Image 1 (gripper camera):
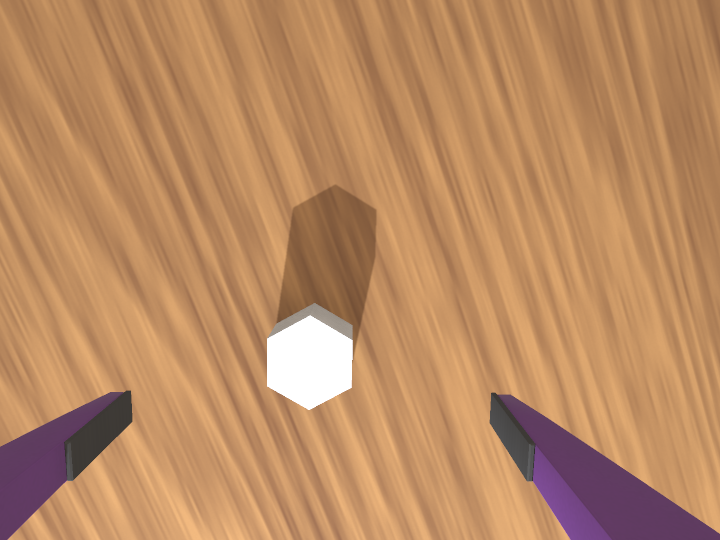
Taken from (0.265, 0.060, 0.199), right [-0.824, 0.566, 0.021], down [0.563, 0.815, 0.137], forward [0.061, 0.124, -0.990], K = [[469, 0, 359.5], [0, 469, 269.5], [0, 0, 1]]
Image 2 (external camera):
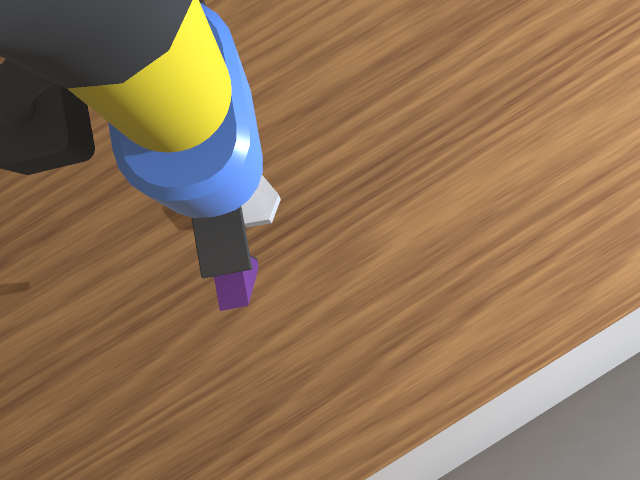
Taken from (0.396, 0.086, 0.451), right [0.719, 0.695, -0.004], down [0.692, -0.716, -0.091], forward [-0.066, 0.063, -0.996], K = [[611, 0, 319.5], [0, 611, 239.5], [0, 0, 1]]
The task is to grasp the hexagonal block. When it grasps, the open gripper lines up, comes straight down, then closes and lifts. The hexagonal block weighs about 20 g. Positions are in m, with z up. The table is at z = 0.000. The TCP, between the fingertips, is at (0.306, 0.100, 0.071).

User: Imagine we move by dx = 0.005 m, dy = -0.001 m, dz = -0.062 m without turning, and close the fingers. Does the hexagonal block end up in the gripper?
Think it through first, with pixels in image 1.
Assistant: Open fingertips: (191, 346) and (435, 348)
Their height above the table: 0.009 m
Way in: clear.
The fingers overlap it by 0.015 m from their tips.
Width at the pads: 0.032 m
Once gripped, the pads press on it head-on.
Weight: about 20 g
Center of mass: (312, 353), 0.002 m horizontally from the middle of where it's gripped
The pads can hold that.
Answer: Yes

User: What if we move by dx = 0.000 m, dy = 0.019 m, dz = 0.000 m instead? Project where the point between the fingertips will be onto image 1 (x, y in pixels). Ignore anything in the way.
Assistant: (350, 456)

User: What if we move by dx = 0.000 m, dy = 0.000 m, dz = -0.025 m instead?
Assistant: (318, 375)
